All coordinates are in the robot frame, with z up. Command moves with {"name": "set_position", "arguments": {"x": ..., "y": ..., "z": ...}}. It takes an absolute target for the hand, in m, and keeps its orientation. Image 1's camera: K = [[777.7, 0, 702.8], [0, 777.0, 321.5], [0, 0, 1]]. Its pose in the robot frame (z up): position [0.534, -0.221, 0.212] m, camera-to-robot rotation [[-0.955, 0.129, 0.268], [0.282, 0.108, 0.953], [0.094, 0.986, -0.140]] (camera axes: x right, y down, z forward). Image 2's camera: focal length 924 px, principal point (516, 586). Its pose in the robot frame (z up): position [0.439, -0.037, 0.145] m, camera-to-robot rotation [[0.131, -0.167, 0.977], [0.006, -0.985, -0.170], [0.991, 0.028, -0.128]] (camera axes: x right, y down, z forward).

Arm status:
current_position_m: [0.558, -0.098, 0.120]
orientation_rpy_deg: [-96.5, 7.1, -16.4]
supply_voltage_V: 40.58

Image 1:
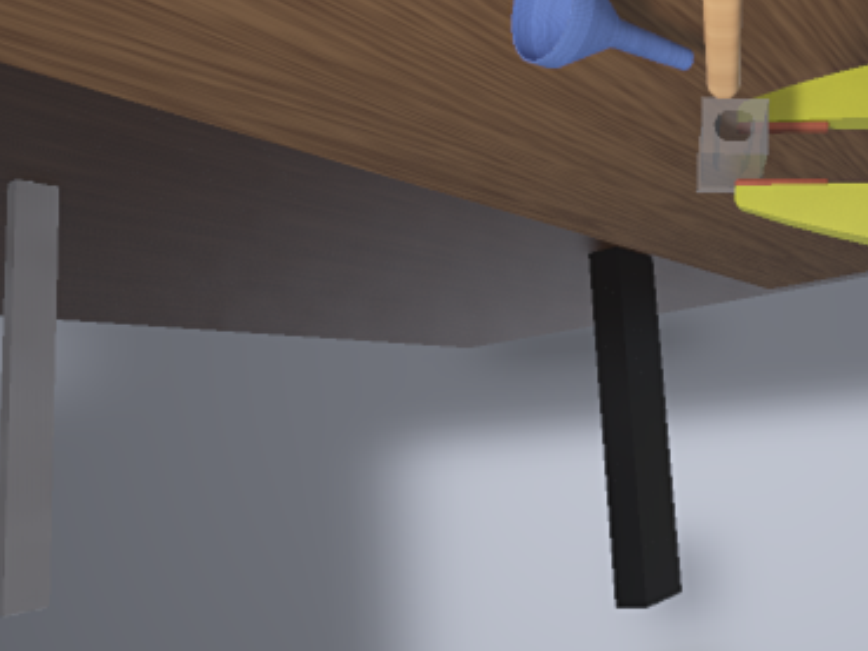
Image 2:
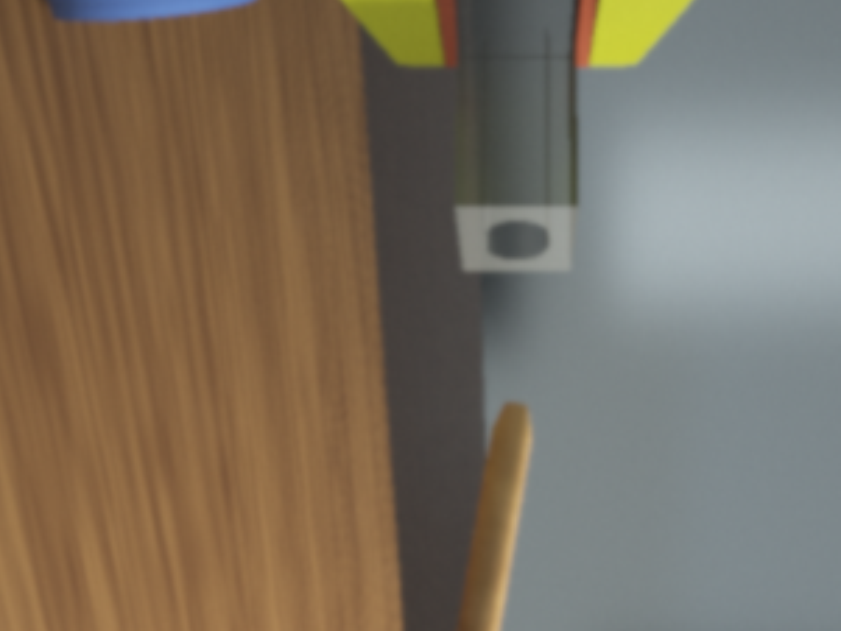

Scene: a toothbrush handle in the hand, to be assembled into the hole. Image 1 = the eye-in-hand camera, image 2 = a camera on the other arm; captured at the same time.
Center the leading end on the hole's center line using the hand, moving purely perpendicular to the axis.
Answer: {"name": "set_position", "arguments": {"x": 0.555, "y": -0.097, "z": 0.121}}
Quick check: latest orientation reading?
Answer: [-96.5, 7.1, -16.4]
